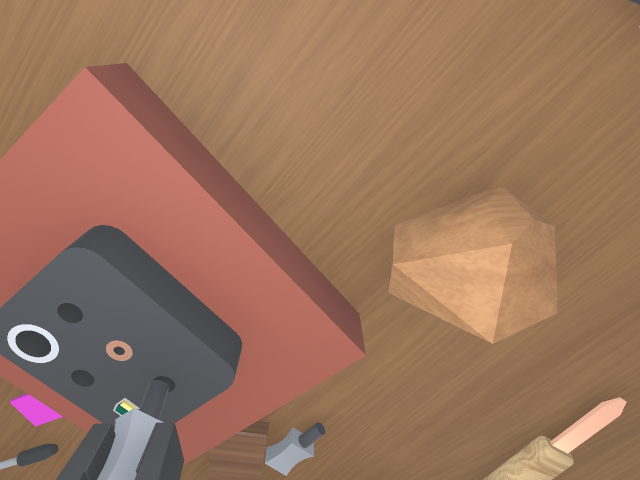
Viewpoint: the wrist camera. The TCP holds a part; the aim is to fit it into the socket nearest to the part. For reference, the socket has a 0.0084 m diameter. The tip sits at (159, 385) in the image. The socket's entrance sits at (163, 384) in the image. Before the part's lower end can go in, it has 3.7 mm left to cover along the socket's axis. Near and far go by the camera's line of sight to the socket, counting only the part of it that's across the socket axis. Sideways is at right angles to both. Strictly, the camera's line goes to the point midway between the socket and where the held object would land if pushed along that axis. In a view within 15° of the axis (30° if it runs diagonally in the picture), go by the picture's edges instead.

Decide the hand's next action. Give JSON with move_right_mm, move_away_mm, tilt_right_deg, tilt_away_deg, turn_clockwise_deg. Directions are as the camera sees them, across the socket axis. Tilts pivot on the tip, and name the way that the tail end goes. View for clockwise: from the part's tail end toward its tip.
{"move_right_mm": 1.4, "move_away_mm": 2.9, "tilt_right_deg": -5, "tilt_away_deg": -9, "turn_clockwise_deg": 0}

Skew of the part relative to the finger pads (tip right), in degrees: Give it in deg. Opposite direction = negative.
0

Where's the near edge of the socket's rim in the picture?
(167, 377)

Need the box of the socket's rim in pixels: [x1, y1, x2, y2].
[152, 376, 174, 392]

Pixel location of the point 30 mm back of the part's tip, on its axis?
(129, 471)

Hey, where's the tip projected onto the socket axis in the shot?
(160, 392)

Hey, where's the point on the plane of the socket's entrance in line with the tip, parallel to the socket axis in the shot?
(162, 378)
